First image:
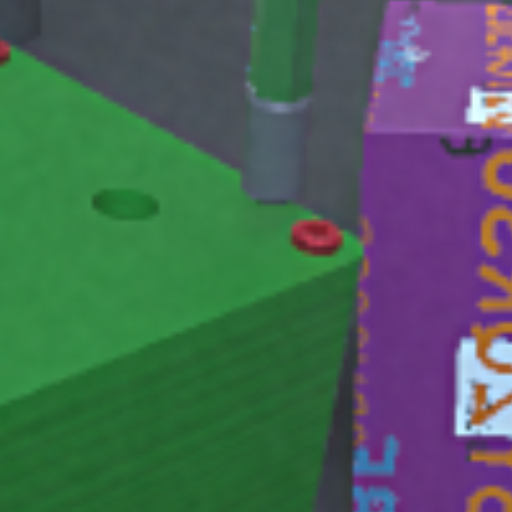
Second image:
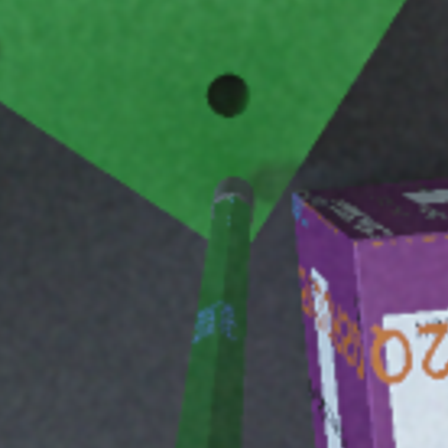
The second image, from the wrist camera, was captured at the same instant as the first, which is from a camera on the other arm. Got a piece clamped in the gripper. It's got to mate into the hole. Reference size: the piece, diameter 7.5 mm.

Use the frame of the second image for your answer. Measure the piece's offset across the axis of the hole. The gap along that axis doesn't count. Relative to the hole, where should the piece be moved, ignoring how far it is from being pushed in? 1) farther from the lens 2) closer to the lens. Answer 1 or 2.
2

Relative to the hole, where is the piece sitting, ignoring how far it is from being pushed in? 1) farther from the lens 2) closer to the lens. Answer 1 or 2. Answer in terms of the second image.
1

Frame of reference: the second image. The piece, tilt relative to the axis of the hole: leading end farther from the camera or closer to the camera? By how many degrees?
Farther, 5°

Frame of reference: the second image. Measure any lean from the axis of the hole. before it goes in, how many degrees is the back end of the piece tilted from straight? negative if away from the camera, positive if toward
+5°

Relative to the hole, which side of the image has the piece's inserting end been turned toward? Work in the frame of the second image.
Right
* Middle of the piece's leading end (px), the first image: [272, 193]
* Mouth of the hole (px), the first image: [125, 204]
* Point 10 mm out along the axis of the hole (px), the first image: [135, 129]
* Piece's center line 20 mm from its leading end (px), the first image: [283, 43]
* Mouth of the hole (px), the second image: [228, 95]
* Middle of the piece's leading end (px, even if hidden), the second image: [234, 195]
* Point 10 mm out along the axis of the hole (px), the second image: [231, 109]
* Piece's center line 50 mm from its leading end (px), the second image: [225, 281]
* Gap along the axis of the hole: 5 mm
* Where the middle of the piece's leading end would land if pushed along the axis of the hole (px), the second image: [232, 187]
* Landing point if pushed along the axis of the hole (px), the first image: [266, 231]
